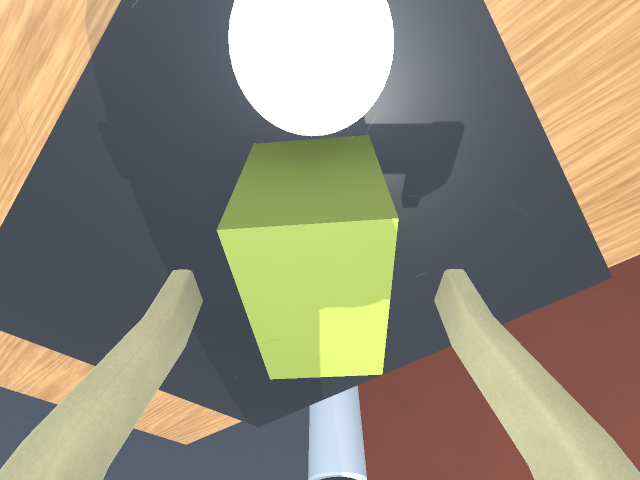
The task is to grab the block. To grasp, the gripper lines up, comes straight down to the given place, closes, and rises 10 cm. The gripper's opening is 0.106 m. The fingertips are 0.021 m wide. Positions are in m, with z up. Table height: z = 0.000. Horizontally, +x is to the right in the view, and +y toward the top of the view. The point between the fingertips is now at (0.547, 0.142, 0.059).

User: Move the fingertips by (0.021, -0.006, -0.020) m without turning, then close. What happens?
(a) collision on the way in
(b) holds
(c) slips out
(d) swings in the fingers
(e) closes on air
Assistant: b

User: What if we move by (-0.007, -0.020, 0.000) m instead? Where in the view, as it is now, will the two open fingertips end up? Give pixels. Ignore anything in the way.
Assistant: (193, 315) and (414, 314)

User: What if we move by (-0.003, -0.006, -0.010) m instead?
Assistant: (201, 279) and (423, 279)

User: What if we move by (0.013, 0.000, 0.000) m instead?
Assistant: (226, 287) and (467, 286)

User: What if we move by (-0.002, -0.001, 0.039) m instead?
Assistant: (158, 375) and (467, 374)
